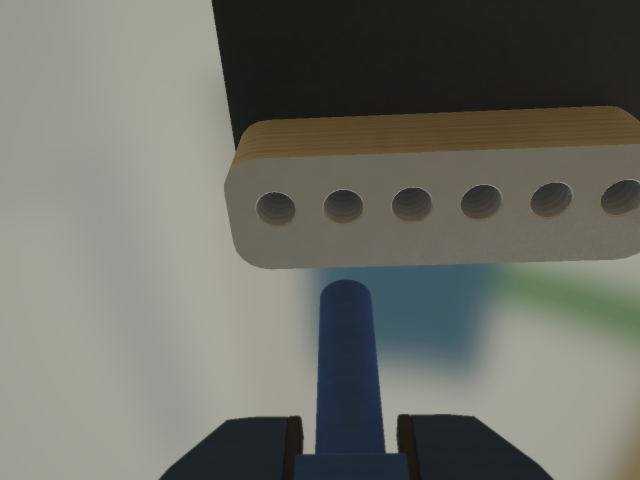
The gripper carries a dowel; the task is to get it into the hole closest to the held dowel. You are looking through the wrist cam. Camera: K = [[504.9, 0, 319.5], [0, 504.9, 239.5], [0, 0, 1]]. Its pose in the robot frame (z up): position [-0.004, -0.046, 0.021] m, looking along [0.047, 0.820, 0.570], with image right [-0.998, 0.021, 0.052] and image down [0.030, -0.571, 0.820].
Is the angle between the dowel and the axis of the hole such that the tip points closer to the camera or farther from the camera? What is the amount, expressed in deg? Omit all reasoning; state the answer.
0°
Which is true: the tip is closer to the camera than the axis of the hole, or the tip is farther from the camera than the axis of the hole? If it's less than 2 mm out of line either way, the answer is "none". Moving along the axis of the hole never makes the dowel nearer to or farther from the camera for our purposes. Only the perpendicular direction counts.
Closer
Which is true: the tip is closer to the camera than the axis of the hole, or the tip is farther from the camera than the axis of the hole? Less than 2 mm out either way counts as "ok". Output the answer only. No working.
Closer
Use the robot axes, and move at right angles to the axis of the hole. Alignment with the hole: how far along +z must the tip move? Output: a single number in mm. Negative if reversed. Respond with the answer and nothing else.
4.6
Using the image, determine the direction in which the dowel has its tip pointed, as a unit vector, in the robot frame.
[0.00, 1.00, 0.00]
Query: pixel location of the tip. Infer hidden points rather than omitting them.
(345, 294)
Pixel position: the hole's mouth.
(343, 207)
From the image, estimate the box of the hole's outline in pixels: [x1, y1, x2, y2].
[323, 190, 362, 224]
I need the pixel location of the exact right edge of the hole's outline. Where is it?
(363, 207)
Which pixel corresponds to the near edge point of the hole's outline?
(342, 190)
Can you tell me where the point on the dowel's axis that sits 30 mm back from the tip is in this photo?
(349, 436)
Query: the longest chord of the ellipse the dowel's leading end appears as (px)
37 px
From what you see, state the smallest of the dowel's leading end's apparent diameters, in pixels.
28 px
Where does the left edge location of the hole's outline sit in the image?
(323, 208)
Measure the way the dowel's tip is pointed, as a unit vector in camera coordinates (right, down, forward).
[0.02, -0.57, 0.82]
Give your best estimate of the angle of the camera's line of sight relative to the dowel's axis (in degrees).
41°
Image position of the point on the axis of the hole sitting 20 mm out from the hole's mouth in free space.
(344, 254)
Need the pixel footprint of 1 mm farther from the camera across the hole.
3.3
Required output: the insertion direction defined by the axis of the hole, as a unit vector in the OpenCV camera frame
[0.02, -0.57, 0.82]
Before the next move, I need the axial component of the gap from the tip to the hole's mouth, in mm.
39.1 mm
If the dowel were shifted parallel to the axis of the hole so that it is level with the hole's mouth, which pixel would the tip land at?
(342, 192)
